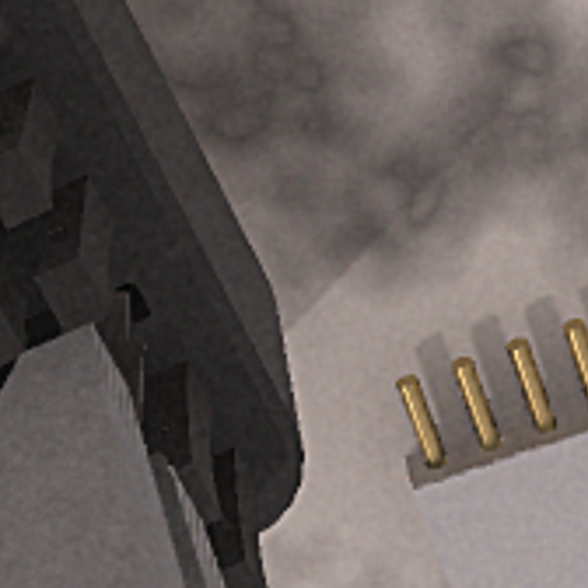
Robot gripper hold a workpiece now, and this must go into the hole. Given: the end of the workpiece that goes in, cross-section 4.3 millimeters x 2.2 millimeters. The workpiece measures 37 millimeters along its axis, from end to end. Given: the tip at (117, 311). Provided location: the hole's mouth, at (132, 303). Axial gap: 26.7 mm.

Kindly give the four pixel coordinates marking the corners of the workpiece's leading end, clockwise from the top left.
(106, 290), (129, 291), (128, 332), (105, 331)

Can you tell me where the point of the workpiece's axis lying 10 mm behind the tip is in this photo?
(115, 358)

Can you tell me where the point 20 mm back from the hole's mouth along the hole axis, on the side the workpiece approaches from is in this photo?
(130, 385)

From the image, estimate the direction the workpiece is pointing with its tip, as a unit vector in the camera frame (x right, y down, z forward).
[0.03, -0.32, 0.95]

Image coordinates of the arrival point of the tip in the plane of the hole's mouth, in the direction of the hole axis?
(122, 210)

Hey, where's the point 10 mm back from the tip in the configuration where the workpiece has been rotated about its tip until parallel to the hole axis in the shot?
(115, 358)

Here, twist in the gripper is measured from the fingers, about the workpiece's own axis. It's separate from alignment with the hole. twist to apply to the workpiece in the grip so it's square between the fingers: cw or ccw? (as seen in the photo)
ccw

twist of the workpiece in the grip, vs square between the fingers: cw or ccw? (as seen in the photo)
cw

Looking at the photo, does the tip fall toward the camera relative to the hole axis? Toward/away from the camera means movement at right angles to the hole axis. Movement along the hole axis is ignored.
Yes

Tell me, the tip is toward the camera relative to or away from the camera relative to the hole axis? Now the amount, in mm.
Toward, 11.1 mm

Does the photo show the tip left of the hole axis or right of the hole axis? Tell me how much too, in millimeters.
Left, 1.5 mm

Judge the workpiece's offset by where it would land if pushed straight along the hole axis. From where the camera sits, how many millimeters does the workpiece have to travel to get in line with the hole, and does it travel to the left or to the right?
1.5 mm, to the right

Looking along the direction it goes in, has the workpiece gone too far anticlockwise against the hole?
No

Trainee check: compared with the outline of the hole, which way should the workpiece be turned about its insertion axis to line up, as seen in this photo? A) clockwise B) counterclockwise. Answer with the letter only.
B

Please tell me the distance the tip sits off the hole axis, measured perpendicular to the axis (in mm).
11.2 mm
